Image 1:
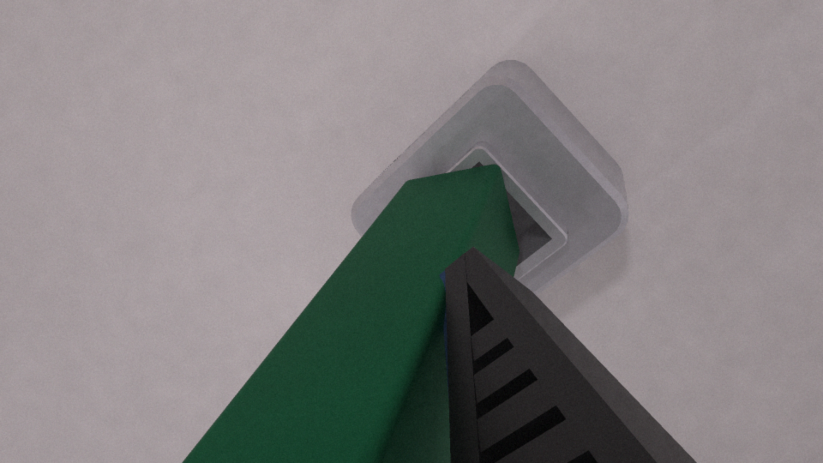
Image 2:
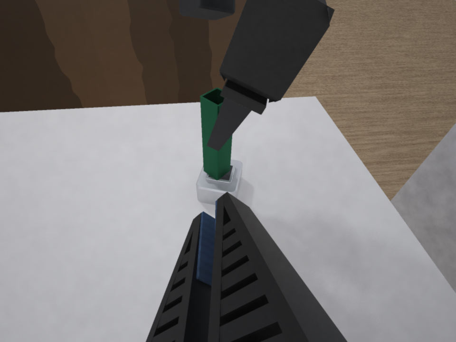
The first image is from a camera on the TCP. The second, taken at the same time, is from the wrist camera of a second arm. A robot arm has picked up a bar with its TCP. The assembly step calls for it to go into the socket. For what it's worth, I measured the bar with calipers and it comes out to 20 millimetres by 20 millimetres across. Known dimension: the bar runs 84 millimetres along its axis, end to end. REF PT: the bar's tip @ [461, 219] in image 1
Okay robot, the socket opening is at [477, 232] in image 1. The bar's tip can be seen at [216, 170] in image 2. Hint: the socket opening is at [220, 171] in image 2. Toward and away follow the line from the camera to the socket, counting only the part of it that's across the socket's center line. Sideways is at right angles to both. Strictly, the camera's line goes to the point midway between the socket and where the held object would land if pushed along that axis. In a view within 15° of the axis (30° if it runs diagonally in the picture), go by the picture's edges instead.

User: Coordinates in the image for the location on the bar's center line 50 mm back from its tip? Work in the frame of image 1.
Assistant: [396, 355]
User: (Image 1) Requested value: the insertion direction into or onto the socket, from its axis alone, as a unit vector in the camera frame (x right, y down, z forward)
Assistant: [0.24, -0.37, 0.90]
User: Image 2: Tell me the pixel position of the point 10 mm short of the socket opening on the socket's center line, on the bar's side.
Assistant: [221, 164]
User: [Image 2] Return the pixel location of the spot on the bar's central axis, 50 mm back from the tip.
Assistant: [217, 131]
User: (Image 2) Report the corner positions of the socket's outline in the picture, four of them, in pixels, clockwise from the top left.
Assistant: [213, 162], [233, 165], [229, 180], [208, 177]
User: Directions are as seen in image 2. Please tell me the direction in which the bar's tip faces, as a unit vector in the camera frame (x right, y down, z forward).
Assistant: [-0.03, 0.68, 0.73]
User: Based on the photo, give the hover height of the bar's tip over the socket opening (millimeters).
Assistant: 0.5 mm
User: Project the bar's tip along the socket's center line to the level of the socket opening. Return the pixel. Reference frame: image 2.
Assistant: [216, 170]
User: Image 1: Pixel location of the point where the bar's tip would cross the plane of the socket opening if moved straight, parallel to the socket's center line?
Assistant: [462, 218]
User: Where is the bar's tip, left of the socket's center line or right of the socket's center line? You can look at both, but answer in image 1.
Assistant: Left
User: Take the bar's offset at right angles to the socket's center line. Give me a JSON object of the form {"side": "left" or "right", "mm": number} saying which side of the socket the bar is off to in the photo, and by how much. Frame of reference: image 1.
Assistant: {"side": "left", "mm": 4.0}
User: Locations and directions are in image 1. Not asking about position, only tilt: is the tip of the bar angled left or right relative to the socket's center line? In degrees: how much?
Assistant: 0°
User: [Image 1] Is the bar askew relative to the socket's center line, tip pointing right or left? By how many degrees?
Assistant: 0°
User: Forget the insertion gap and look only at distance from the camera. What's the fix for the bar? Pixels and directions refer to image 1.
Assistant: Move it away from the camera.
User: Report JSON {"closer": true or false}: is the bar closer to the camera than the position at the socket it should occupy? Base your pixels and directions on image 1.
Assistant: {"closer": true}
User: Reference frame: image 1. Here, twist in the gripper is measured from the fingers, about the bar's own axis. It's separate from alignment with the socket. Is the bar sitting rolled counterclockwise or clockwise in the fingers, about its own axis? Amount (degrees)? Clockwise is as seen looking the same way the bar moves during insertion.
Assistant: Clockwise, 30°
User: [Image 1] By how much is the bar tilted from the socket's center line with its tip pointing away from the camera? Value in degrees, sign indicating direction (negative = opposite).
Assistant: -1
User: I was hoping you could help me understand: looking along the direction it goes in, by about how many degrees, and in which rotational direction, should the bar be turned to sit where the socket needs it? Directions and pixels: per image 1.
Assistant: 30° counterclockwise
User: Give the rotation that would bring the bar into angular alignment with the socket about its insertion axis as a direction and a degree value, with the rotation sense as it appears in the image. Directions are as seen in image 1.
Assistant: anticlockwise 30 deg
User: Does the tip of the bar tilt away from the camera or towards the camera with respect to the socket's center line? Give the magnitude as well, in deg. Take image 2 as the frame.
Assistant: 0°
